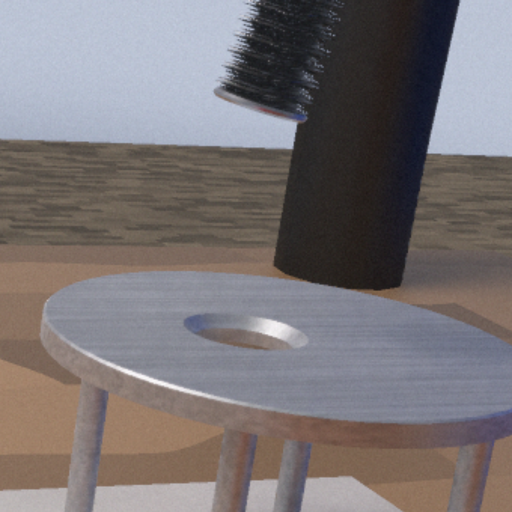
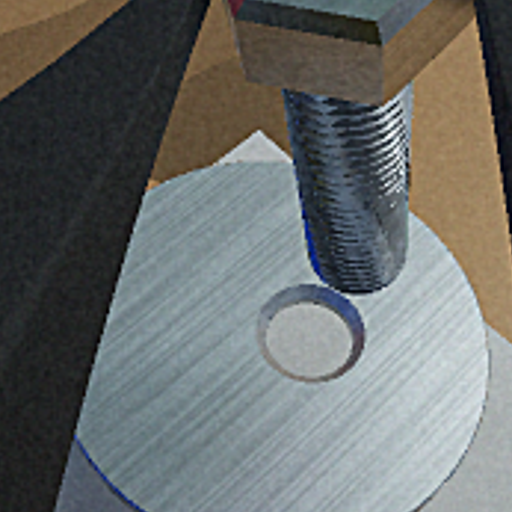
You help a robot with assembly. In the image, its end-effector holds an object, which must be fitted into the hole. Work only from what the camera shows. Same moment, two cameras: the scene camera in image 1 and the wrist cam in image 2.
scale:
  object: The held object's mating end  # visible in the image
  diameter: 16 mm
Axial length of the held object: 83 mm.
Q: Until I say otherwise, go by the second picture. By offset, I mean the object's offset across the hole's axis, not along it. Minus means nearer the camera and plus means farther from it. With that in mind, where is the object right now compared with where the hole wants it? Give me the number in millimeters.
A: -1 mm
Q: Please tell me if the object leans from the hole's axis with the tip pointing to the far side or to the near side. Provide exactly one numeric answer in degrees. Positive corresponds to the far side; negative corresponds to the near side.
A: 8
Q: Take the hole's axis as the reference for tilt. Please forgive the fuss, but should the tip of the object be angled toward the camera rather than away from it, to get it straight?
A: Yes
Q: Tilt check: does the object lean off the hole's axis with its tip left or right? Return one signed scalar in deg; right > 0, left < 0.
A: 7
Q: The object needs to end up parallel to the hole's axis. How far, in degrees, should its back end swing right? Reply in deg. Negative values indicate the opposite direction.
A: 7
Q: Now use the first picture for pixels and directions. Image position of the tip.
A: (258, 108)
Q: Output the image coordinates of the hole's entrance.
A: (245, 331)
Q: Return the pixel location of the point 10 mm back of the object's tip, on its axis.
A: (279, 47)
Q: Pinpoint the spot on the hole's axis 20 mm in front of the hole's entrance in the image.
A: (264, 211)
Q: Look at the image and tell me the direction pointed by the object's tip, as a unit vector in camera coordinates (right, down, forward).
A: [-0.28, 0.92, 0.28]
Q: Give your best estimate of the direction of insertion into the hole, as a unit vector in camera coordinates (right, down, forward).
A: [-0.10, 0.94, 0.32]
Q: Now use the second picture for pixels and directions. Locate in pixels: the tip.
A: (357, 251)
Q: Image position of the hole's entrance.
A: (310, 332)
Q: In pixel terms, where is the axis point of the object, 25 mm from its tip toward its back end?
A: (353, 182)
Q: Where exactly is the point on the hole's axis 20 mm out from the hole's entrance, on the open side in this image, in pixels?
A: (321, 283)
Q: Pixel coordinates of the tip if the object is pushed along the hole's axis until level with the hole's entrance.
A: (333, 343)
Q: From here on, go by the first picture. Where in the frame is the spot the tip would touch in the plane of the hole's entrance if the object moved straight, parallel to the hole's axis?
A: (225, 323)
